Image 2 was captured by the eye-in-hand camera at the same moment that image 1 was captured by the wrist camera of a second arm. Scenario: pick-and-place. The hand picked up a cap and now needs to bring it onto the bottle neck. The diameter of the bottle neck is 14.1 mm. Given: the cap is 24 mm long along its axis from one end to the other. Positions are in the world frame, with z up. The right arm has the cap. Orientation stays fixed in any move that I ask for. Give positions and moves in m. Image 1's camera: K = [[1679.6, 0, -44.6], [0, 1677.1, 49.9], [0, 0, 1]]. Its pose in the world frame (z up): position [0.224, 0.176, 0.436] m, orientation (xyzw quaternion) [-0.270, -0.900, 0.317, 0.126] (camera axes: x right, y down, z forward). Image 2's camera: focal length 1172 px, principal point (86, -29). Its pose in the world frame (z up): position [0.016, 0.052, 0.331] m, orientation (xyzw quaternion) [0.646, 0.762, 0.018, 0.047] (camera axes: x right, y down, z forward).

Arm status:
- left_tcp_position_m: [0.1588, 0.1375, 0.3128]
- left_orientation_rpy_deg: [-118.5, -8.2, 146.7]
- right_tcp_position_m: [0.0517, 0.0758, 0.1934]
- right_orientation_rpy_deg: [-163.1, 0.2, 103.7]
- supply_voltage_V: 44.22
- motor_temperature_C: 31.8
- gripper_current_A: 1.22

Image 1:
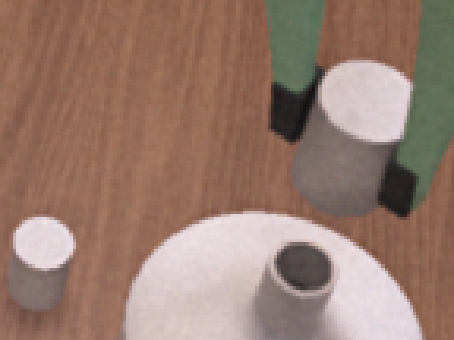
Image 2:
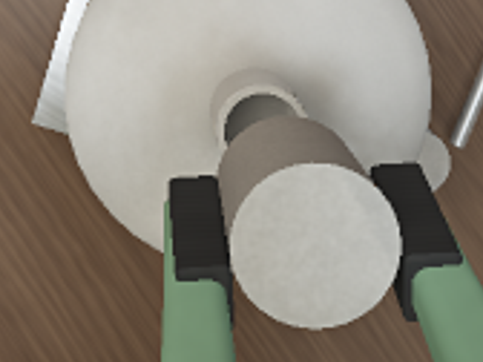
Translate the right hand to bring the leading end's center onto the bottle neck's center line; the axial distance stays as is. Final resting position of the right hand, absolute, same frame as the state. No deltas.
[0.0517, 0.0758, 0.1934]
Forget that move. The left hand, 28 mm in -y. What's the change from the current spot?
[0.0000, -0.0280, 0.0000]
